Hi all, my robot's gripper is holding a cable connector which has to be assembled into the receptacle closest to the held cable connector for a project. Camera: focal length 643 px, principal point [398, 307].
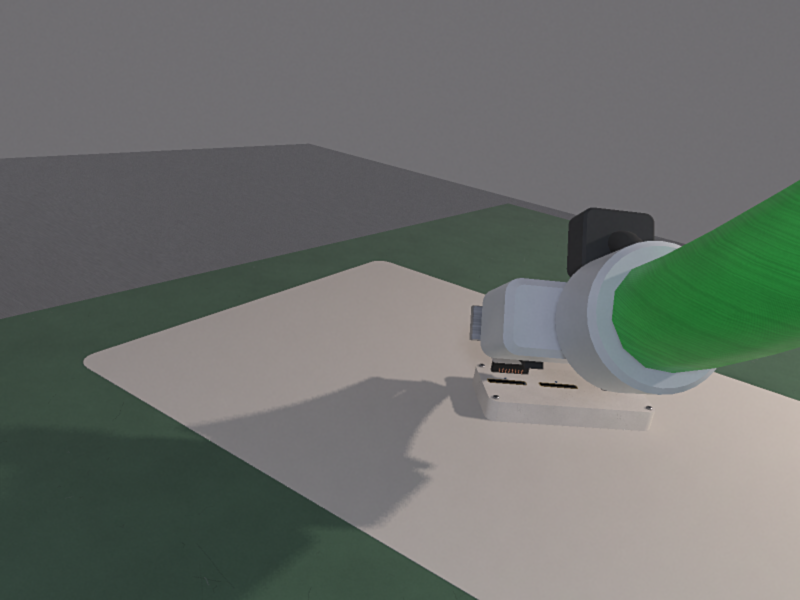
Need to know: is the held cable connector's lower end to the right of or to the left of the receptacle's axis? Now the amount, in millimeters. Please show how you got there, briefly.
Bottom at [509, 372], receptacle at [507, 381]
Gap along the axis ≈ 9.1 mm
Pushed straight in, it lands at [507, 381]
Its miss has a component of 0.0 px to the right
Scale that way ≈ 1.26 px/mm
Offset = 0.0 / 1.26 = 0.0 mm
Final answer: 0.0 mm
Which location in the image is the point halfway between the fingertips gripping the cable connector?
[513, 342]
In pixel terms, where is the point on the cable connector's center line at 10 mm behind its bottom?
[511, 361]
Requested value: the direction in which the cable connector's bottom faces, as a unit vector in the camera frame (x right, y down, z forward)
[-0.13, 0.92, 0.38]
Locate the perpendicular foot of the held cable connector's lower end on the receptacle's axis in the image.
[509, 371]
